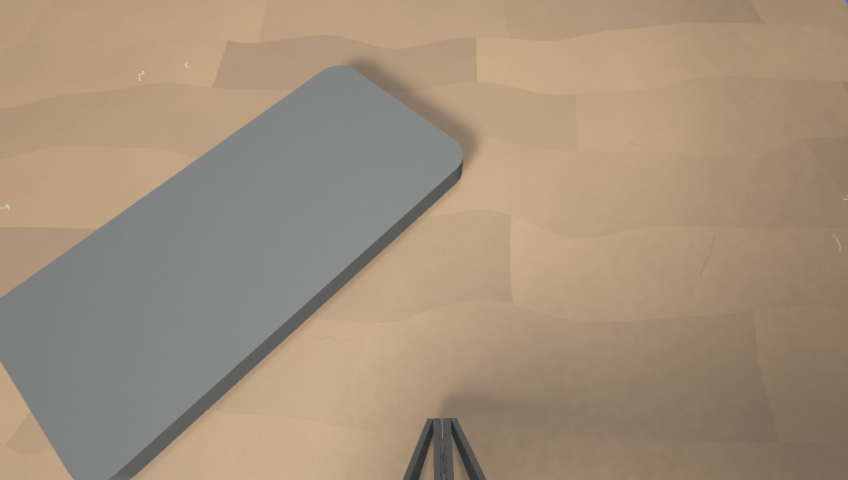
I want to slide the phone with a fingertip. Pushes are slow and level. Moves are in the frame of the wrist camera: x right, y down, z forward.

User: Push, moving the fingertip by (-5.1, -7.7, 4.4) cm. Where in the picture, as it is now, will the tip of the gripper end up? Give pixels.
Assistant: (299, 173)

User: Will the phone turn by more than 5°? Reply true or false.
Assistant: true
